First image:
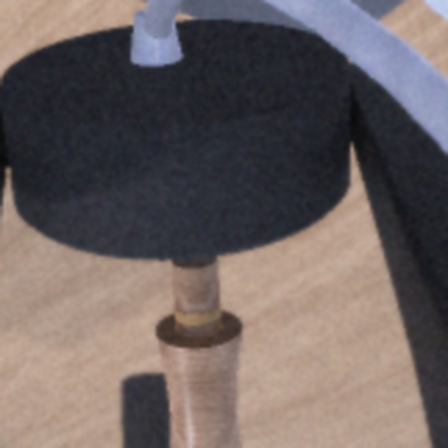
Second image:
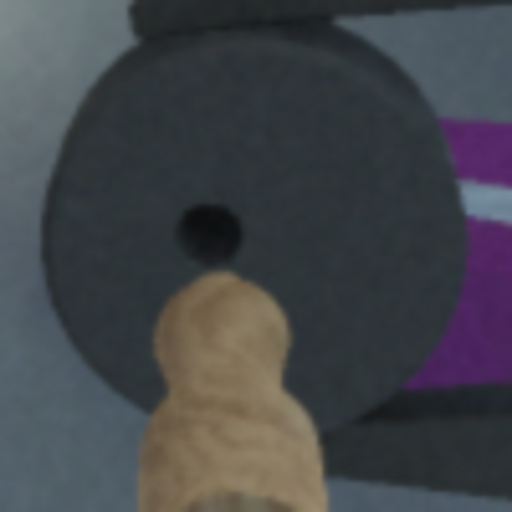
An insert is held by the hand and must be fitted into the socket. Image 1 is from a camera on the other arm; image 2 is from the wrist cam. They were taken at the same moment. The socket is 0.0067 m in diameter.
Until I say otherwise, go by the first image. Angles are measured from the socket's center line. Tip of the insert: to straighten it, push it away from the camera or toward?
Toward
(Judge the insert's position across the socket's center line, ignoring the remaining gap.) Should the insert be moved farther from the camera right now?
Yes
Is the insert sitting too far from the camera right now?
No
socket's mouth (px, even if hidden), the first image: (165, 177)
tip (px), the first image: (194, 259)
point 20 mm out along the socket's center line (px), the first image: (174, 308)
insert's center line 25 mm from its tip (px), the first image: (204, 415)
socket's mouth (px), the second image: (209, 236)
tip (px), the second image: (219, 303)
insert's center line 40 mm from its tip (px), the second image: (230, 468)
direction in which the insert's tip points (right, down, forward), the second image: [0.01, -0.53, 0.85]
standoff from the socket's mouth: 12.0 mm
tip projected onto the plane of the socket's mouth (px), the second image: (222, 263)
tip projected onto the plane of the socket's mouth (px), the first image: (189, 178)
